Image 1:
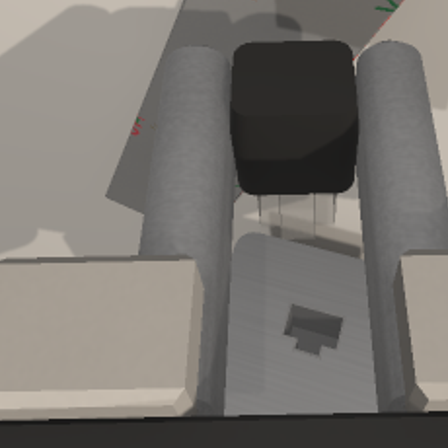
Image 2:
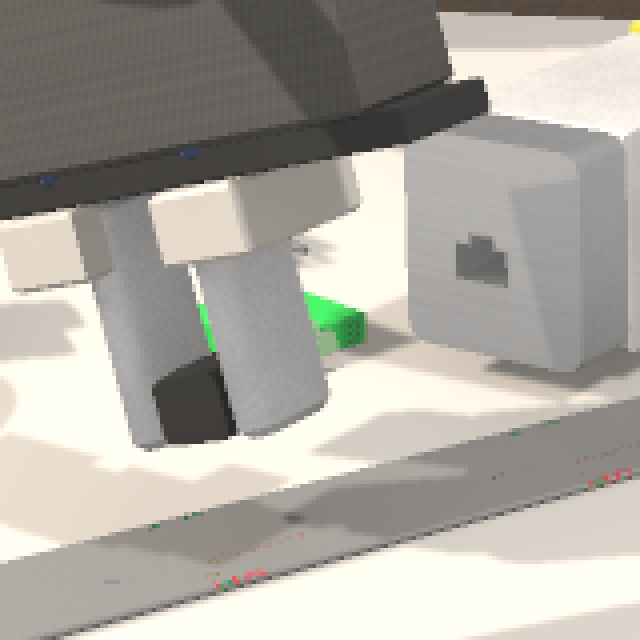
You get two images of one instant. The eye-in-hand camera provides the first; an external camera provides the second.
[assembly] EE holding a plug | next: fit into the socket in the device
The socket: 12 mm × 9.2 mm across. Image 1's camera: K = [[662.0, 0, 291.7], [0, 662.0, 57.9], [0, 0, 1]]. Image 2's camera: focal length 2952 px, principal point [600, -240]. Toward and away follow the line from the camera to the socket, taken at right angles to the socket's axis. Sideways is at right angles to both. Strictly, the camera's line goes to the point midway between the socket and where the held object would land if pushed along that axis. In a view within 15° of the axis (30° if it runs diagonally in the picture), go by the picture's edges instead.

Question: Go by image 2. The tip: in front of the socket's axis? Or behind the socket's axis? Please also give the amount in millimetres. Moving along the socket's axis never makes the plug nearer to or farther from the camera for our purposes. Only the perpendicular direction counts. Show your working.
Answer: Image 2: tip at [315, 351], socket at [481, 265]
Image 1: tip at [297, 207], socket at [313, 326]
Let g be the gap along the axis, d the offset away from image 2's camera, and s the offset downward in image 2
s ≈ 1.1 mm
In image 2 it looks 33.0 mm out along the axis: 0.64 g + 0.77 d = 33.0
In image 1 it looks -3.1 mm across the axis (right is positive): 0.96 d - 0.28 s = -3.1
Solving: g = 55.1 mm, d = -2.9 mm
So: In front, 2.9 mm
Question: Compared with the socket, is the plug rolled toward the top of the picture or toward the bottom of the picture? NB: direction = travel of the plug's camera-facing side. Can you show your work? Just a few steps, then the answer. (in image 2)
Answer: Across its tip, its midline runs from [308, 326] to [321, 375]
Matched to the socket, that would run from [314, 327] to [315, 374]
So it's rolled about 17° toward the top of the picture
So: Up
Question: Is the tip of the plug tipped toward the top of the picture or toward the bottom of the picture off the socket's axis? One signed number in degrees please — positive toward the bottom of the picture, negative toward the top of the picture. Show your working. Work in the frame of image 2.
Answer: Tip at [315, 351]
30 mm back along its center line: [204, 403]
If it were straight, that would be at [203, 404]
The difference has a component of 0.0 px toward the top of the picture
At about 5.98 px/mm, that's 0.0 / 5.98 = 0.0 mm
Its back end leans asin(0.0 / 30) = 0° that way
So: 0
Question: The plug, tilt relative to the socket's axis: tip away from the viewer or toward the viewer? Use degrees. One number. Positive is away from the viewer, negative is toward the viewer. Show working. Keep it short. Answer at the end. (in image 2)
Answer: Tip at [315, 351]
30 mm back along its center line: [204, 403]
If it were straight, that would be at [203, 404]
The difference has a component of 0.7 px toward the viewer
At about 4.23 px/mm, that's 0.7 / 4.23 = 0.2 mm
Its back end leans asin(0.2 / 30) = 0° that way
So: 0
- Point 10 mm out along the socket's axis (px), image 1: [313, 310]
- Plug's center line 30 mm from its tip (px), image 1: [293, 94]
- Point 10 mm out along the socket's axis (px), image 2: [451, 279]
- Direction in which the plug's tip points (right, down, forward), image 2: [0.55, -0.13, 0.83]
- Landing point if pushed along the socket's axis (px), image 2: [494, 265]
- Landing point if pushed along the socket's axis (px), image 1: [299, 324]
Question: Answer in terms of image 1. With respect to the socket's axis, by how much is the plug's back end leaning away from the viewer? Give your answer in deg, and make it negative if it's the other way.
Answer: 0
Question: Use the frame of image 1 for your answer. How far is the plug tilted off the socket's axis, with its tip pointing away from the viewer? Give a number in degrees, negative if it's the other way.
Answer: 0
